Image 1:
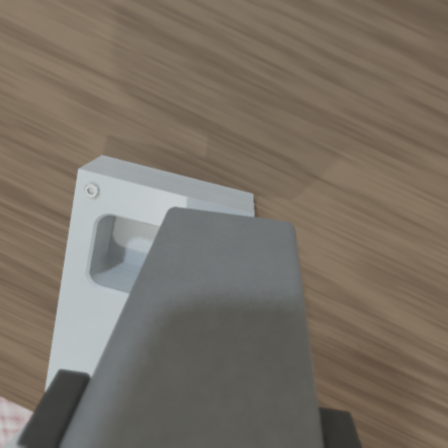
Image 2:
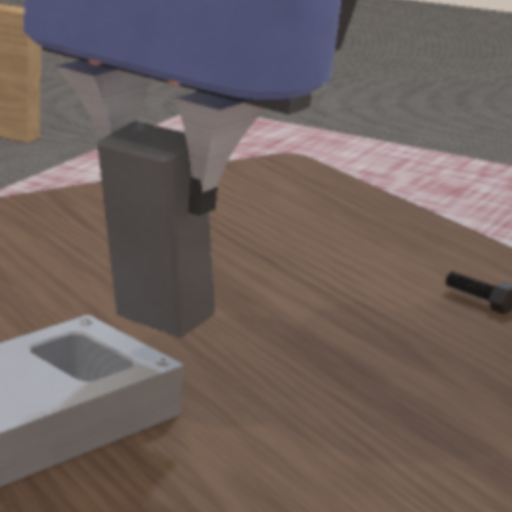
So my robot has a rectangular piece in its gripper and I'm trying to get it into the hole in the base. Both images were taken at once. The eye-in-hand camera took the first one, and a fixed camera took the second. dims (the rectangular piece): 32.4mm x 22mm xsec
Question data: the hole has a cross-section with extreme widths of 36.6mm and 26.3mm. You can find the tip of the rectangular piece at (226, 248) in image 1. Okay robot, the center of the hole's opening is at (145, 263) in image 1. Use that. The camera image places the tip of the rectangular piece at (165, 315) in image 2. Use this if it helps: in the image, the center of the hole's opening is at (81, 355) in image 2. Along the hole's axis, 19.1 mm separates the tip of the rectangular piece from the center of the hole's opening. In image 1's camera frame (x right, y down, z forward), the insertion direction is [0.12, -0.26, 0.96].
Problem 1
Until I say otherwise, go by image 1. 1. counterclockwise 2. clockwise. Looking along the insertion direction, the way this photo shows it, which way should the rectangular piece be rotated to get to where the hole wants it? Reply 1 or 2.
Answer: 2

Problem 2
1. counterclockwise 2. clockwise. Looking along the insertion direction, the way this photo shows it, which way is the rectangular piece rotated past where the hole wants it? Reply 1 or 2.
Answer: 1

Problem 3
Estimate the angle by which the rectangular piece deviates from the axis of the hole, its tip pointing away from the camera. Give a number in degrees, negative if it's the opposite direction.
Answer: -10

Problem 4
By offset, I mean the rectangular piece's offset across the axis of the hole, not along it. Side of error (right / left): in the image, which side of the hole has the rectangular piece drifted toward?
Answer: Right

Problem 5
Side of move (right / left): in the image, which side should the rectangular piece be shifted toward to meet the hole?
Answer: Left

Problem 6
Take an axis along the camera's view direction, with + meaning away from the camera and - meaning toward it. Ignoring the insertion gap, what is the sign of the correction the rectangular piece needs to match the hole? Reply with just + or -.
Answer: +
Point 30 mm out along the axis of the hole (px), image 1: (117, 318)
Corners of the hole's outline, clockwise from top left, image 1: (98, 212), (209, 242), (191, 312), (86, 283)
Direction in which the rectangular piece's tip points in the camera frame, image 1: [0.16, -0.41, 0.90]
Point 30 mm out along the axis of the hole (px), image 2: (82, 282)
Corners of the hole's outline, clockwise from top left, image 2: (24, 347), (77, 330), (138, 363), (85, 382)
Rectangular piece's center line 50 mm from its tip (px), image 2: (154, 193)
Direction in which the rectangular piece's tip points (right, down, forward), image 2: [0.13, 0.84, 0.52]
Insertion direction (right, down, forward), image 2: [-0.01, 0.90, 0.44]
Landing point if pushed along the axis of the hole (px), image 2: (163, 361)
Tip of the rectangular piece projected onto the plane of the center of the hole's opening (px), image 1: (229, 221)
